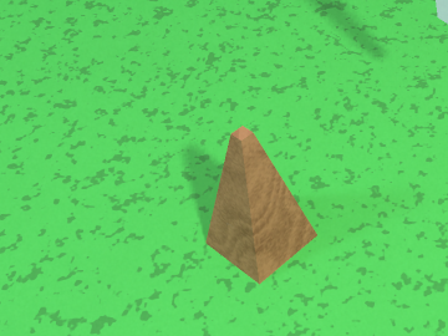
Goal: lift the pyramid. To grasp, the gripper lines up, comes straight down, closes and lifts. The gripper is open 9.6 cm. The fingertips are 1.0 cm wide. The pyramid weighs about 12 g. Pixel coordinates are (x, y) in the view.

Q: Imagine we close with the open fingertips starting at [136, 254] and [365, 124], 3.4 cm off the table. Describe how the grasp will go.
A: It's held firmly, and lifts cleanly.
